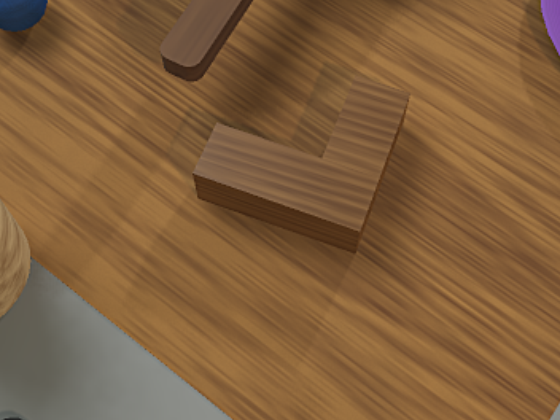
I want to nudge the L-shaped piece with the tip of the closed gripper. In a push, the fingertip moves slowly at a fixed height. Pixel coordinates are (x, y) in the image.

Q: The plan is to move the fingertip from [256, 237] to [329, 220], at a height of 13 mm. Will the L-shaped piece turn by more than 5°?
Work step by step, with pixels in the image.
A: In the image, it goes mostly right.
The center of mass is at [316, 169].
The push's line passes below the center of mass.
Pushing right, below the center of mass, turns it counterclockwise.
Answer: Yes.
